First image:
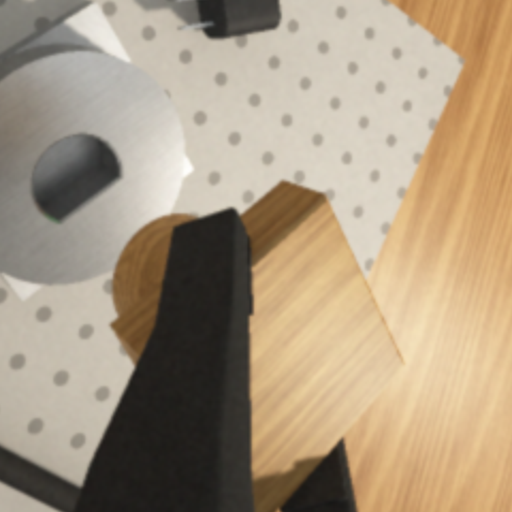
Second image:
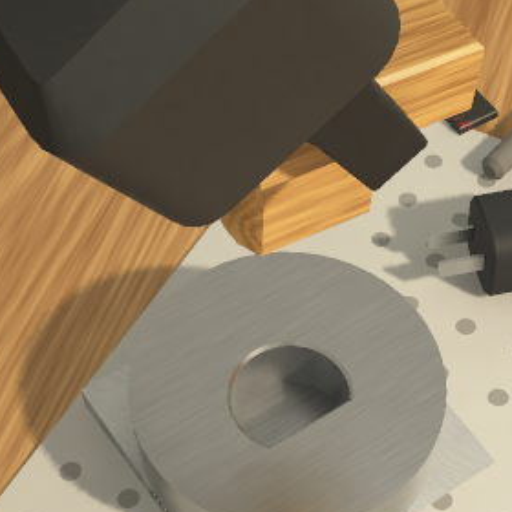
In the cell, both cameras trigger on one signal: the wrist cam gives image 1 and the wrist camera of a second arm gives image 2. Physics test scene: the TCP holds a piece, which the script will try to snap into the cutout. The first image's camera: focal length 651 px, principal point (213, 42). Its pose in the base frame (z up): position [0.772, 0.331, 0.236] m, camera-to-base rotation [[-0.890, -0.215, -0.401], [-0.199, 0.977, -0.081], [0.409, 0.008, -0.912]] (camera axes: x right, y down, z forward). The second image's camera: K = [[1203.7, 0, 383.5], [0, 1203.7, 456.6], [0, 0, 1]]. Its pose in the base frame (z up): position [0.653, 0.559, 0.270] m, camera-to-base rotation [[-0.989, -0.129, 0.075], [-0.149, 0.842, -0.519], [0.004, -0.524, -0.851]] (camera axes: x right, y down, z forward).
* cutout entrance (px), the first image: (78, 179)
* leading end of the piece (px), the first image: (171, 276)
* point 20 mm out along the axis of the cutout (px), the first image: (94, 196)
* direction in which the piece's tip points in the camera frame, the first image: [-0.51, -0.01, 0.86]
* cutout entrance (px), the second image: (290, 395)
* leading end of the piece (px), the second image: (293, 204)
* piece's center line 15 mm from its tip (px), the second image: (297, 153)
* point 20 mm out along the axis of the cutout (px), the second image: (291, 359)
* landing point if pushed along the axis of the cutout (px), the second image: (290, 395)
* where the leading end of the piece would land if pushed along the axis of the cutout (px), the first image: (78, 179)
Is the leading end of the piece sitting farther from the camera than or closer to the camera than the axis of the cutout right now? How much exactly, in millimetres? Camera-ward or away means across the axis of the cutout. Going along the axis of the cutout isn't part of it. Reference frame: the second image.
0 mm
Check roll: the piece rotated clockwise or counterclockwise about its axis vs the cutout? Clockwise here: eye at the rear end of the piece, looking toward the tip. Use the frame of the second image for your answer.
clockwise
